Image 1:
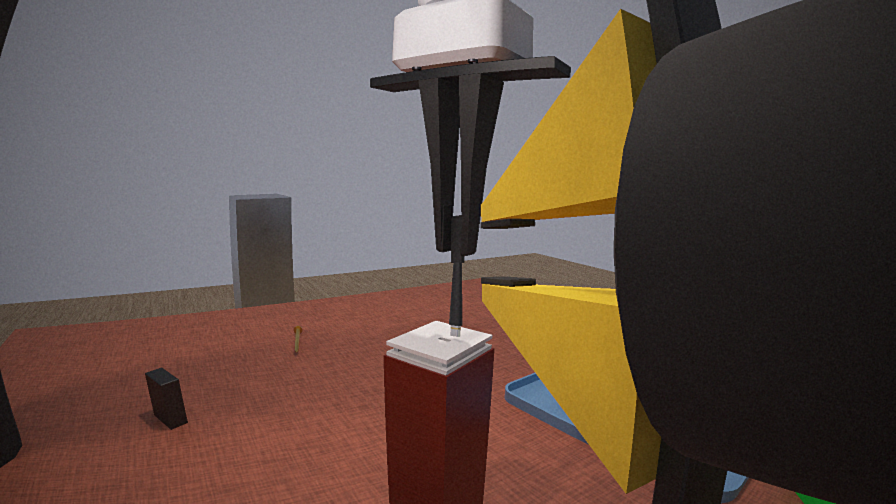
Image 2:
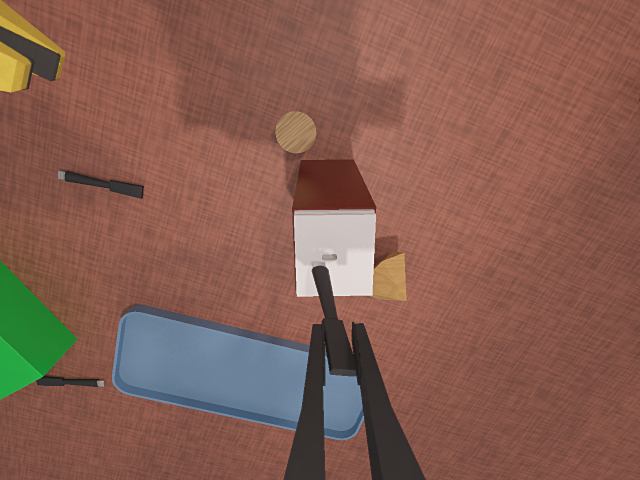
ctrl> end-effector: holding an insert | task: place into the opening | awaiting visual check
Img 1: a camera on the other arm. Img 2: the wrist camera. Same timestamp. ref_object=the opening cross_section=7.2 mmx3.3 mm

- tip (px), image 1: (455, 336)
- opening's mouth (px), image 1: (444, 339)
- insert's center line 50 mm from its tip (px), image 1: (458, 241)
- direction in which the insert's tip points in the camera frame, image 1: [-0.03, 1.00, -0.08]
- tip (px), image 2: (318, 263)
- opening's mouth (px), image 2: (329, 257)
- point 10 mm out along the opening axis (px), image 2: (330, 266)
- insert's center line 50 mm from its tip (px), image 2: (337, 342)
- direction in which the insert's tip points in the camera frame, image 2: [-0.15, -0.55, 0.82]
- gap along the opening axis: 0.26 cm
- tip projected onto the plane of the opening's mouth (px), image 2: (318, 261)
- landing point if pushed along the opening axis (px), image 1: (455, 340)

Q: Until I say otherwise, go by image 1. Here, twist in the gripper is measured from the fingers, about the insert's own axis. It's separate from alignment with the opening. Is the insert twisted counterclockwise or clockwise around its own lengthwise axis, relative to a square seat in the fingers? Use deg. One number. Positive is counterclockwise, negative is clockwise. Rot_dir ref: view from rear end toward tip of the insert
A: -18

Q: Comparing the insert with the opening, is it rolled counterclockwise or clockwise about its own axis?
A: clockwise

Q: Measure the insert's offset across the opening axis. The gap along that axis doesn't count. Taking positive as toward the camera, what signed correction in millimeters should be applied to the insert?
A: -1.5 mm

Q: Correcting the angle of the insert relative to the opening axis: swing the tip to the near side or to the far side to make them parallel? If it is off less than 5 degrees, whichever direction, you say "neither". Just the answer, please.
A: far side

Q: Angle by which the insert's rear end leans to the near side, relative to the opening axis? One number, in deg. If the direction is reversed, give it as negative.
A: -14

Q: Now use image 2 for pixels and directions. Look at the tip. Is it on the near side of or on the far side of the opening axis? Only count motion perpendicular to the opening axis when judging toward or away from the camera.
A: far side
